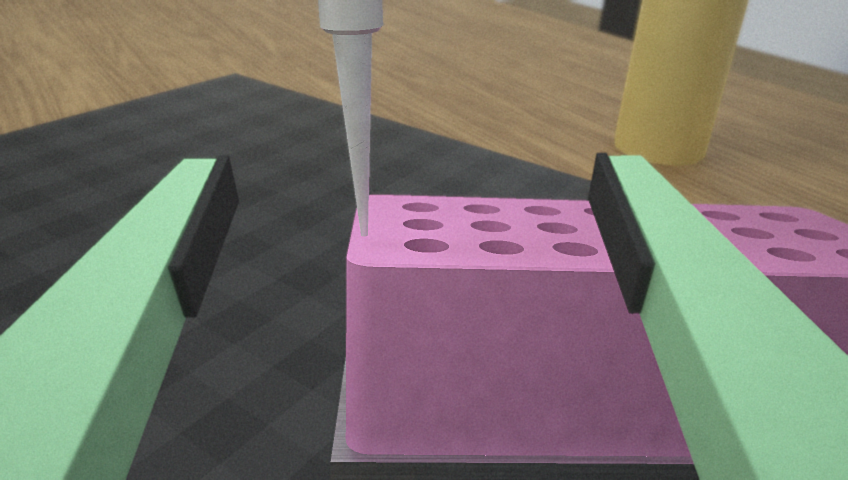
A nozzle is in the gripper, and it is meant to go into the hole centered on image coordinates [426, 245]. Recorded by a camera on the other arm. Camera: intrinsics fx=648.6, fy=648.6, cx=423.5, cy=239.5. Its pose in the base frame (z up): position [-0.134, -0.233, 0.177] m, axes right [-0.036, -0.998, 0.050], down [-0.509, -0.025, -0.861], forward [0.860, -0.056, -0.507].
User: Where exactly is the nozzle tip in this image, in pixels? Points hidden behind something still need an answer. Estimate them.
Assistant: (364, 235)

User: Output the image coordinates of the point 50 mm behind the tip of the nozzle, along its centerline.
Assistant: (351, 14)

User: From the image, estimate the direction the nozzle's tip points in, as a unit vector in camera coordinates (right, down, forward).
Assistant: [0.01, 0.89, 0.45]

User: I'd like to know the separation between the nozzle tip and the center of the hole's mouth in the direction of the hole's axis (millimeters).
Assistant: 2 mm

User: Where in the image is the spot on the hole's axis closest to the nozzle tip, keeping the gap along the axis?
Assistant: (426, 236)

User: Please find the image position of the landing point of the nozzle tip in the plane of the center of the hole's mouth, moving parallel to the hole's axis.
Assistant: (364, 243)

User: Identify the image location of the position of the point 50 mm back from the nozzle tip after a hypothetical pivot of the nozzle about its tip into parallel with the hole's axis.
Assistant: (367, 13)

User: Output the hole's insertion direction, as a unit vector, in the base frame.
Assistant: [-0.23, 0.00, -0.97]

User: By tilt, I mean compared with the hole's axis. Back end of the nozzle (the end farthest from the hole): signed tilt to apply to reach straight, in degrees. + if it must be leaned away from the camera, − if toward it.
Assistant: 9°

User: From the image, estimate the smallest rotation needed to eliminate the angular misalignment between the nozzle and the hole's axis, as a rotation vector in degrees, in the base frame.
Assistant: [3, 9, -1]

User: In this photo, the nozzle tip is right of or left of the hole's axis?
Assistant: Left

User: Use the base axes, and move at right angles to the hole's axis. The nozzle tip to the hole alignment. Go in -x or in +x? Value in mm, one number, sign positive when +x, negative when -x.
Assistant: 0
